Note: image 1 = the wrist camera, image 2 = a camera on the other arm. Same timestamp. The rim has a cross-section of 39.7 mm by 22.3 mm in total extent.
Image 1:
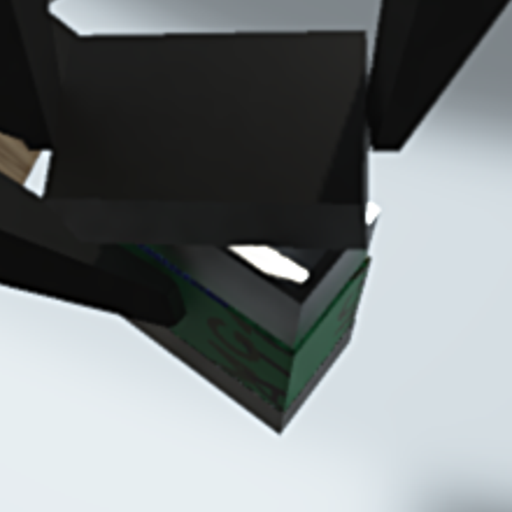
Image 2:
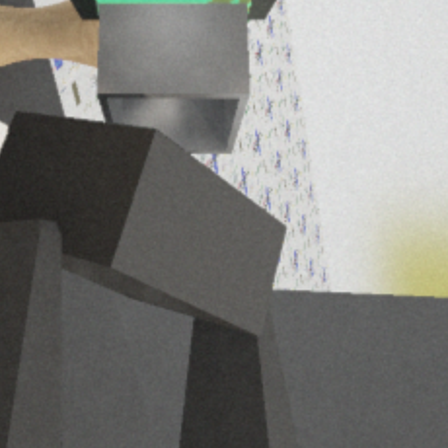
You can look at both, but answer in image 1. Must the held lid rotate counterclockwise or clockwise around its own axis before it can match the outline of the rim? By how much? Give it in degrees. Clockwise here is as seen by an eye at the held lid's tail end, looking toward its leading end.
32° clockwise
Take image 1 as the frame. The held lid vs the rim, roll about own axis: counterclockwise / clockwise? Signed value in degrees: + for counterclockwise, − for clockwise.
32
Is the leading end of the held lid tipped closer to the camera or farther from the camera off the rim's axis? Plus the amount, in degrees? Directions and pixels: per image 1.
14° farther
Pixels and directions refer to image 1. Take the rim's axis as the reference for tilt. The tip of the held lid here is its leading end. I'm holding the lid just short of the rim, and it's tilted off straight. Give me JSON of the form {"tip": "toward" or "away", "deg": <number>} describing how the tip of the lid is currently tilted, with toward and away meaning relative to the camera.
{"tip": "away", "deg": 14}
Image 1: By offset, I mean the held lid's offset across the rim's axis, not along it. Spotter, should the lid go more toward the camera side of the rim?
No
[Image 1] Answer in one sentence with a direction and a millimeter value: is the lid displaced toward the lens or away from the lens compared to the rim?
It is displaced 0.9 mm toward the lens.
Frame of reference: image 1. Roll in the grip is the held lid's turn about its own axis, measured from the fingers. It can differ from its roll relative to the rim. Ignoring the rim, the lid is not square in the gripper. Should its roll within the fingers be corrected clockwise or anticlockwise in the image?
Anticlockwise
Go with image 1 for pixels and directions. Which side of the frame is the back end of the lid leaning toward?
Left
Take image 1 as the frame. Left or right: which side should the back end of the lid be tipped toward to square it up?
Right
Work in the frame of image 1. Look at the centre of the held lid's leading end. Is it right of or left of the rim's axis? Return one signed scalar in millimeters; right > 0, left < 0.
-2.3
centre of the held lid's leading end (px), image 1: (227, 166)
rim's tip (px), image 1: (240, 190)
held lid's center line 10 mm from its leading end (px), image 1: (216, 138)
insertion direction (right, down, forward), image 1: [-0.02, 0.65, 0.76]
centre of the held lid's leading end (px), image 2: (160, 171)
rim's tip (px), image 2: (173, 128)
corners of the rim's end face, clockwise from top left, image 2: (96, 93), (250, 93), (231, 154), (114, 154)
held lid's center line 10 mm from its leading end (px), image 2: (141, 231)
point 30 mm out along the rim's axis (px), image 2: (173, 321)
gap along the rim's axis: 7.5 mm
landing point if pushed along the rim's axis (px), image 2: (160, 125)
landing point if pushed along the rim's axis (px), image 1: (226, 194)
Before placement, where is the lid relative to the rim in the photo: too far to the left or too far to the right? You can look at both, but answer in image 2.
It's too far to the left.
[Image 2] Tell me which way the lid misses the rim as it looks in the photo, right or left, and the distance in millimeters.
Left, 2.1 millimeters
